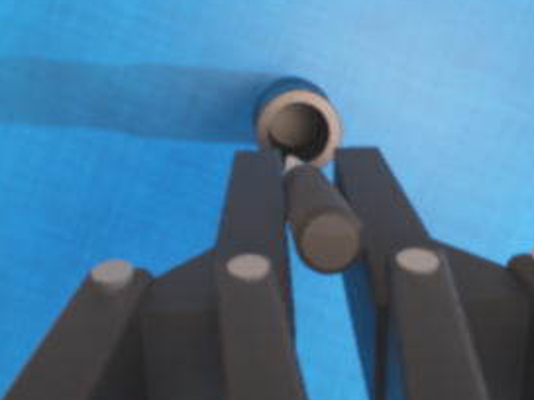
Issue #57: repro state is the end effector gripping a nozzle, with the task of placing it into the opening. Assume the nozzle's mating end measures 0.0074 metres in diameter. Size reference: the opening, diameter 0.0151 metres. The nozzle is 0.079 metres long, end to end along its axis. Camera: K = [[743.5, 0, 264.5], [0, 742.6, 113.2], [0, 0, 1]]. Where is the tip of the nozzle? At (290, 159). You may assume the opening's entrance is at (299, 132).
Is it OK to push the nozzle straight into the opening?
Not yet. Move the nozzle 5.1 mm up in the image. Then guide it straight in.
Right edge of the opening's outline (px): (330, 132)
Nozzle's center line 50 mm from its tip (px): (309, 198)
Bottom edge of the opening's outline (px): (298, 164)
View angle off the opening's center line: 6 deg
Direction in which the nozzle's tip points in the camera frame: [-0.03, -0.06, 1.00]
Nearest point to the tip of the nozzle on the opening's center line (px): (300, 136)
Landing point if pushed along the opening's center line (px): (289, 154)
